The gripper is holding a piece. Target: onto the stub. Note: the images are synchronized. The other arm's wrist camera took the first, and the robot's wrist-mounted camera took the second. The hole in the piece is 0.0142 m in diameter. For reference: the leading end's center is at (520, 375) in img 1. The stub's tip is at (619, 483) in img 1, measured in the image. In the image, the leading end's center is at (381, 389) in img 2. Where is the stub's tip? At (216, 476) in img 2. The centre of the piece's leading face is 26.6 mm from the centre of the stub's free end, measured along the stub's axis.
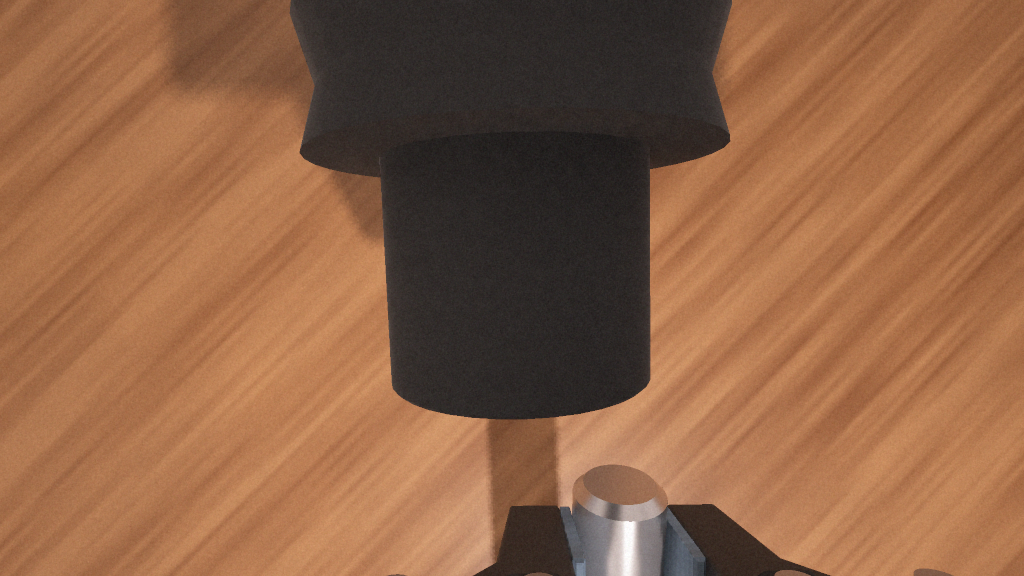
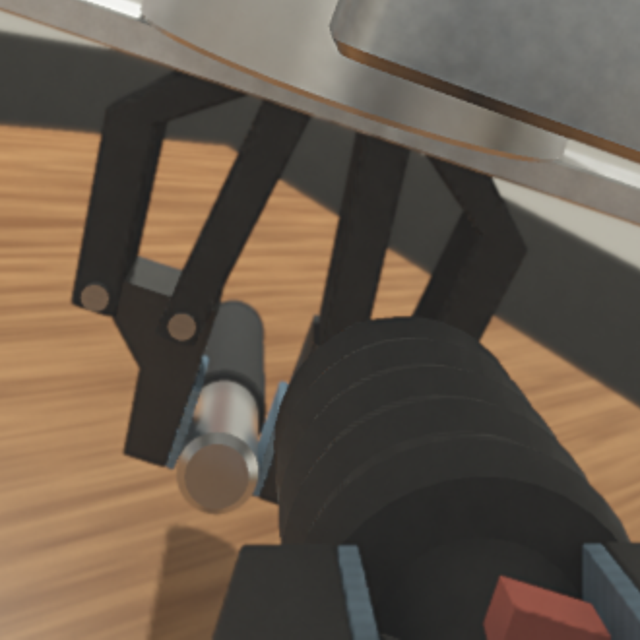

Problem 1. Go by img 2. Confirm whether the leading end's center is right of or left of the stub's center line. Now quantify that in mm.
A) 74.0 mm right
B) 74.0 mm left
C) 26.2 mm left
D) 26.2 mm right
D

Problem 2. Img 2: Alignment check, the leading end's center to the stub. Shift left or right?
Left

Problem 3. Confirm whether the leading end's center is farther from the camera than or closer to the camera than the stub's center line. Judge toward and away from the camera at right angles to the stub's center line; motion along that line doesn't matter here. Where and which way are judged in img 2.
Closer

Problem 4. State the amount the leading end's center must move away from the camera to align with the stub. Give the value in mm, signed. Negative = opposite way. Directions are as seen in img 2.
+18.9

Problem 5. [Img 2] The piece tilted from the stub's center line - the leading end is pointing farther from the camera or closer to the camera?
Closer

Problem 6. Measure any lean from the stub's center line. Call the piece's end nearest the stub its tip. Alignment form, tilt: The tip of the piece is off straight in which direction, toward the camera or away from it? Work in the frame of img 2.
The tip is off straight by 4° toward the camera.

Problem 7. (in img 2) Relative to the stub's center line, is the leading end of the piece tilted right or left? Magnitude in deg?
0°

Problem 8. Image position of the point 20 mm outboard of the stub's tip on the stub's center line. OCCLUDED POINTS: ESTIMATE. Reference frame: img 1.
(625, 351)

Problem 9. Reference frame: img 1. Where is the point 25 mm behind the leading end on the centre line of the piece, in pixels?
(511, 56)

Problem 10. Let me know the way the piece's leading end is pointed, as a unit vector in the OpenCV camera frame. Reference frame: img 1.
[0.03, 0.99, 0.10]

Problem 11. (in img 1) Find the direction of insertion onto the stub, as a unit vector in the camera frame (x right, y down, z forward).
[0.00, 0.99, 0.17]

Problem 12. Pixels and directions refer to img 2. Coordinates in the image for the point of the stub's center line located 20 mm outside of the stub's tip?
(211, 528)

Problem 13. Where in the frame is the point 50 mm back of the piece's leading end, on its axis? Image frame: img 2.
(458, 596)

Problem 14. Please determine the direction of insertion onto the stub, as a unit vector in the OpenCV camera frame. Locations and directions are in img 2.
[-0.04, 0.03, 1.00]

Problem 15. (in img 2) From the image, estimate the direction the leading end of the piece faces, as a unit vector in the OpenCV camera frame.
[-0.05, -0.05, 1.00]

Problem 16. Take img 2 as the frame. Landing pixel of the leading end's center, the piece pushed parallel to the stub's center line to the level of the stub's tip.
(360, 343)
